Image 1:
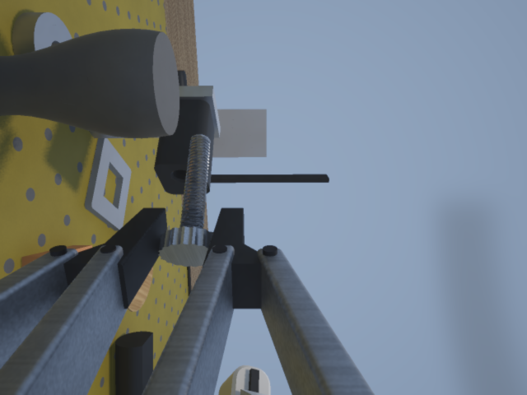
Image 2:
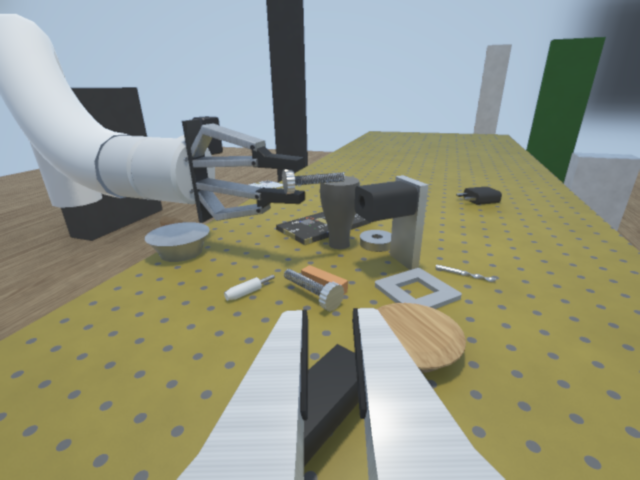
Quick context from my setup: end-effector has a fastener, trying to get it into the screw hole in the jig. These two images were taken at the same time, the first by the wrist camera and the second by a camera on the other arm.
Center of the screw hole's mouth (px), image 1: x=182, y=176
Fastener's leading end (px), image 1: x=200, y=140
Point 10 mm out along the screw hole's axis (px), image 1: x=181, y=191
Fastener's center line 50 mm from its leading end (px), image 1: x=191, y=232
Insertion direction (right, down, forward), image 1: [0.00, -0.88, 0.47]
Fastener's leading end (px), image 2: x=343, y=177
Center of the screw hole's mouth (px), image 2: x=361, y=202
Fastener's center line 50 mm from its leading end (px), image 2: x=295, y=180
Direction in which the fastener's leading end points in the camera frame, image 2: [0.95, -0.13, 0.29]
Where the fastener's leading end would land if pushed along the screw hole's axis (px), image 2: x=344, y=176
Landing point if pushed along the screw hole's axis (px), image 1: x=200, y=137
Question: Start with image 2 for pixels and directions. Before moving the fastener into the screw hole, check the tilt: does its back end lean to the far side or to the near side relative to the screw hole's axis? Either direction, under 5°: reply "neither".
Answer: neither
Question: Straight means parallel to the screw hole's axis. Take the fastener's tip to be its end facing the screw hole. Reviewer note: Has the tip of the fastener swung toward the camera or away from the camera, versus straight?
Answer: The tip has swung 3° toward the camera.
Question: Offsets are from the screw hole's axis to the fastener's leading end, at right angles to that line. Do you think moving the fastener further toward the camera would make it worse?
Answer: No
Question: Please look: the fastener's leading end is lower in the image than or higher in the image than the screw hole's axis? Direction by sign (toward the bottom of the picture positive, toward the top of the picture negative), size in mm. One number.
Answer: -26
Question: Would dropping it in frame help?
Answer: Yes
